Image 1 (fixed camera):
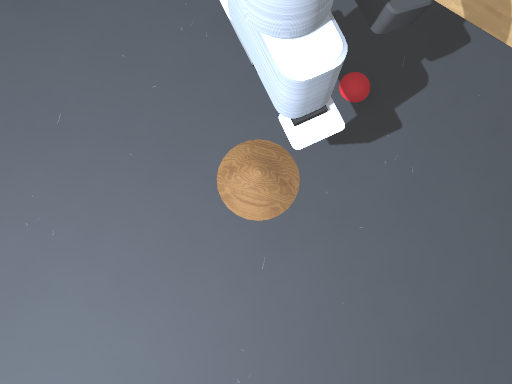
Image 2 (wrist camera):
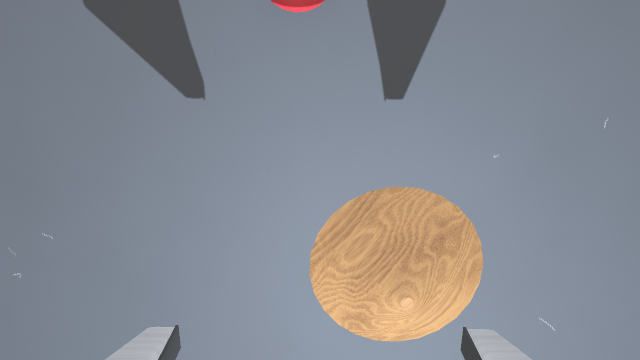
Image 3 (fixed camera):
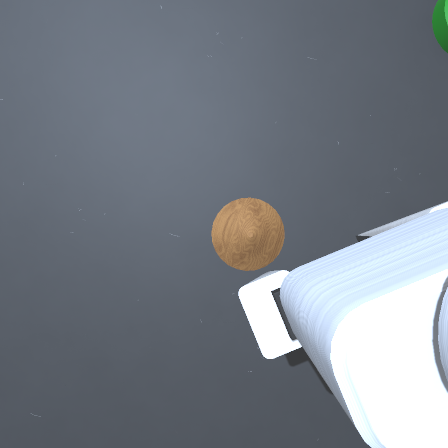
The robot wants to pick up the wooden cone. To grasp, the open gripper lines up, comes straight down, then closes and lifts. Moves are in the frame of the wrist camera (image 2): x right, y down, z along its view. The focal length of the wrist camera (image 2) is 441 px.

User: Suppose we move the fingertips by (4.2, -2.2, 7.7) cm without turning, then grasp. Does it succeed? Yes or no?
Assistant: No

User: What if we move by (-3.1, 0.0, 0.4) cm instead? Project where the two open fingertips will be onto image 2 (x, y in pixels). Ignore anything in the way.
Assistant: (59, 330) and (331, 332)
